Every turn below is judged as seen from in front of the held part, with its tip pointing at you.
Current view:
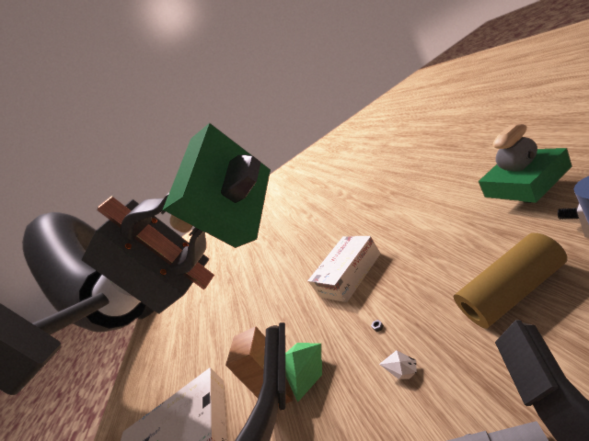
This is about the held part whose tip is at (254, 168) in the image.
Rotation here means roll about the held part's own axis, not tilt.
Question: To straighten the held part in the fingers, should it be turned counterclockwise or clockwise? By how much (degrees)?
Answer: clockwise, 20 degrees
